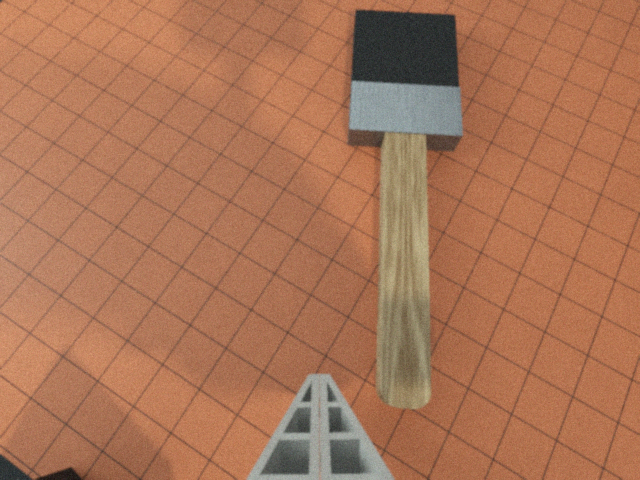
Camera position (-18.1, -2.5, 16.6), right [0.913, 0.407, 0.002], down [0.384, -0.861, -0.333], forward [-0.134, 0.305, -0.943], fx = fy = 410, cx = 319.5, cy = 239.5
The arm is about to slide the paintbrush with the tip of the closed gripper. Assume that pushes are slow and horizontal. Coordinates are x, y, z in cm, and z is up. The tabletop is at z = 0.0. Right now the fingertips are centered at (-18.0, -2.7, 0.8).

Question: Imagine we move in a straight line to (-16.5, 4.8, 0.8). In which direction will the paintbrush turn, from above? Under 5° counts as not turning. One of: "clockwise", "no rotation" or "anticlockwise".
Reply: anticlockwise

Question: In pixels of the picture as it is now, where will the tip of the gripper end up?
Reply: (426, 230)

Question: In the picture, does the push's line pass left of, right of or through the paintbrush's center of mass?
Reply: Right of it

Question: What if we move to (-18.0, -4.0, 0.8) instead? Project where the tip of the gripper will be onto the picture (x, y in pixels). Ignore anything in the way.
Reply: (304, 426)
